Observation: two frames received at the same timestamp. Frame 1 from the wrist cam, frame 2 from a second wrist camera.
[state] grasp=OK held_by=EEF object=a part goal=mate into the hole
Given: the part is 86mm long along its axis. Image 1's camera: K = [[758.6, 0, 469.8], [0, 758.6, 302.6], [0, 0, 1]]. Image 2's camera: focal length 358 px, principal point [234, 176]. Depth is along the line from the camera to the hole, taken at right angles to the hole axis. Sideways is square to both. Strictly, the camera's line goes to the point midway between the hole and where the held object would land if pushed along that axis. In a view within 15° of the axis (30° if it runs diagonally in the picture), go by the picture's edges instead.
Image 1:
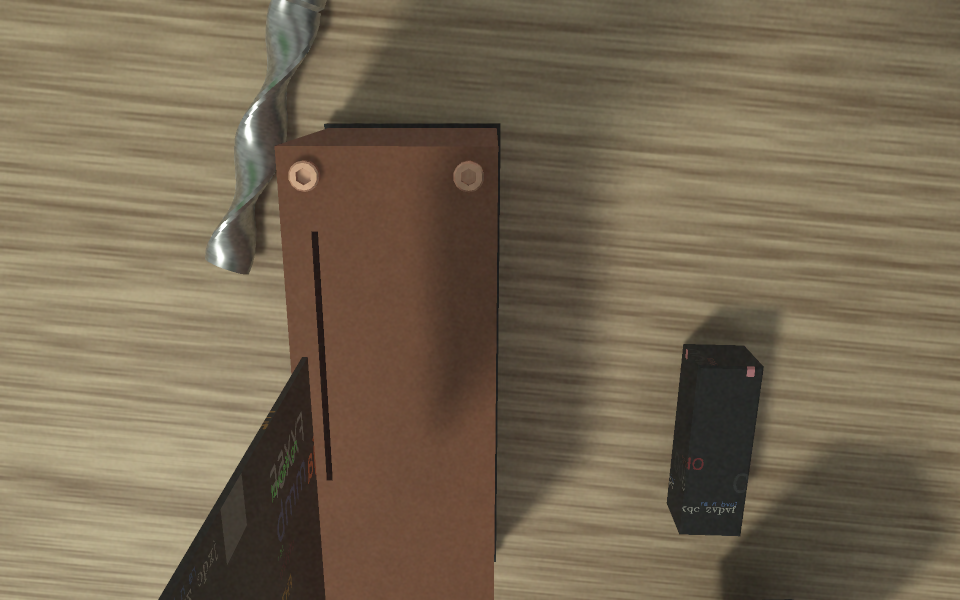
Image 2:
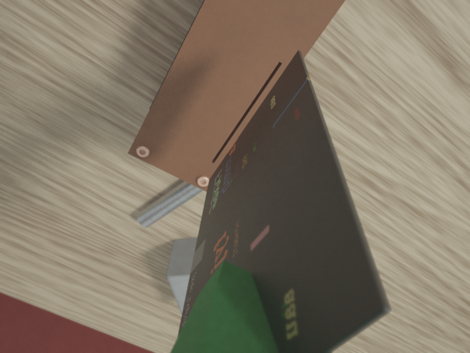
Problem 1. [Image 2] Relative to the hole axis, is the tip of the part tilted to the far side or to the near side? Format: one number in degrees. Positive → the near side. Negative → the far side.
-1

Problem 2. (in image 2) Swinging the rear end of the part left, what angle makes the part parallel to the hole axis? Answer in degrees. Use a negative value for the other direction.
-1

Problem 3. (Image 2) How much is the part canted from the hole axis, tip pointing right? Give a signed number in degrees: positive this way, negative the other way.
1

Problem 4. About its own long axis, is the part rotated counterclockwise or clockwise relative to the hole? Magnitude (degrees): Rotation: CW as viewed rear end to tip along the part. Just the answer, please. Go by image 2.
0°

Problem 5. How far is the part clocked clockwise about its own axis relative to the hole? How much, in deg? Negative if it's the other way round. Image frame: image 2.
0

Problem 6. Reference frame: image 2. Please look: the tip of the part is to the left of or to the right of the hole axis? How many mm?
Right, 2.3 mm

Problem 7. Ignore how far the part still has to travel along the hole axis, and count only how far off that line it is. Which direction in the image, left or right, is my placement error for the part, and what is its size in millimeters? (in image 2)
Right, 2.3 mm

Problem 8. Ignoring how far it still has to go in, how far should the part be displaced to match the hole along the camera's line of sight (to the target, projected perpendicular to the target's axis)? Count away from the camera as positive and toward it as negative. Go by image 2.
+13.9 mm

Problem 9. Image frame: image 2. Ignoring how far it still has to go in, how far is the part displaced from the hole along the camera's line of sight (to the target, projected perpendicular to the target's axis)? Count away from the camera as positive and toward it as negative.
-13.9 mm
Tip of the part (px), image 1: [316, 507]
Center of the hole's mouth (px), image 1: [322, 362]
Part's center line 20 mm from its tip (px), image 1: [289, 584]
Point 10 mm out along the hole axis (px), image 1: [311, 381]
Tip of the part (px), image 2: [249, 122]
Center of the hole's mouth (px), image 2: [243, 117]
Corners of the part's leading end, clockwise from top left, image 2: [295, 53], [297, 55], [213, 177], [211, 176]
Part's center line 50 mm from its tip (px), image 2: [244, 226]
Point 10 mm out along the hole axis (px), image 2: [243, 128]
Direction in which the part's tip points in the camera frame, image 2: [0.06, -0.56, 0.83]
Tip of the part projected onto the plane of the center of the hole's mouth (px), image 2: [249, 85]
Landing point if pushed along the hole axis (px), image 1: [351, 420]
